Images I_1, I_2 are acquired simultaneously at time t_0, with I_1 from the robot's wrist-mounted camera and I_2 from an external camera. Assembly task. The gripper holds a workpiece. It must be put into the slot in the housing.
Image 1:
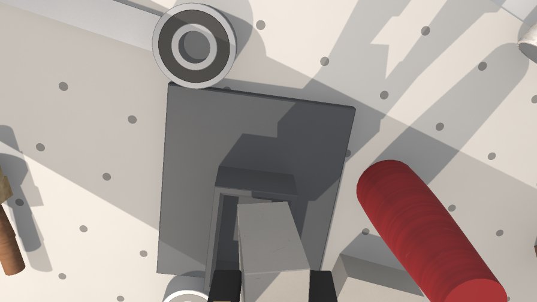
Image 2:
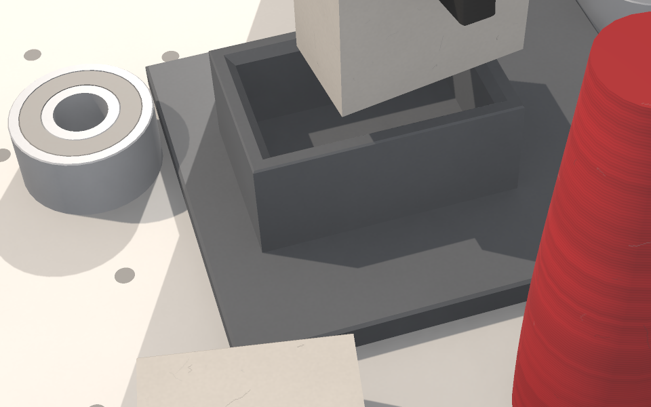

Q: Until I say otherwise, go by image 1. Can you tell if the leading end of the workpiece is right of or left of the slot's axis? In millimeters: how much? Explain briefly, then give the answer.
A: Leading end at (262, 242), slot at (248, 245)
Gap along the axis ≈ 10.2 mm
Pushed straight in, it lands at (262, 231)
Its miss has a component of 13.5 px right
Scale that way ≈ 2.05 px/mm
Offset = 13.5 / 2.05 = 6.6 mm
So: 6.6 mm right
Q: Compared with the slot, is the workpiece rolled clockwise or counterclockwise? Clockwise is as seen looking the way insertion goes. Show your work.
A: Across its leading end, its midline runs from (238, 244) to (286, 241)
Matched to the slot, that would run from (238, 241) to (286, 244)
So it's rolled about 8° counterclockwise
So: counterclockwise
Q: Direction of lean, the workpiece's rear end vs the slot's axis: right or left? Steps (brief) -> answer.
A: Leading end at (262, 242)
30 mm back along its center line: (270, 287)
If it were straight, that would be at (264, 285)
The difference has a component of 6.3 px right
At about 2.57 px/mm, that's 6.3 / 2.57 = 2.5 mm
Its rear end leans asin(2.5 / 30) = 5° that way, so its leading end points left
So: right
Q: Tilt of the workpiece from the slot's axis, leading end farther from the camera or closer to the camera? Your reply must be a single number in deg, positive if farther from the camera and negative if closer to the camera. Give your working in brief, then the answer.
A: Leading end at (262, 242)
30 mm back along its center line: (270, 287)
If it were straight, that would be at (264, 285)
The difference has a component of 1.6 px farther from the camera
At about 2.12 px/mm, that's 1.6 / 2.12 = 0.8 mm
Its rear end leans asin(0.8 / 30) = 2° that way, so its leading end points closer to the camera
So: -2
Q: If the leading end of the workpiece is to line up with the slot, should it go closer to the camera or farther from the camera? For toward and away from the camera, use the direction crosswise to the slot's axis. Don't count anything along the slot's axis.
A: farther
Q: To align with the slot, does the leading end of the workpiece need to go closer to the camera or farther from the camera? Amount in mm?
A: 8.0 mm farther
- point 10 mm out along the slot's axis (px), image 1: (248, 257)
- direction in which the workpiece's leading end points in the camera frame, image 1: [-0.12, -0.36, 0.93]
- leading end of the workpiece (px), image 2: (409, 48)
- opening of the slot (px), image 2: (362, 77)
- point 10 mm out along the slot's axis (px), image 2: (361, 42)
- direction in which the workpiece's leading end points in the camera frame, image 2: [0.03, 0.61, 0.79]
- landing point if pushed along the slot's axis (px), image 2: (409, 84)
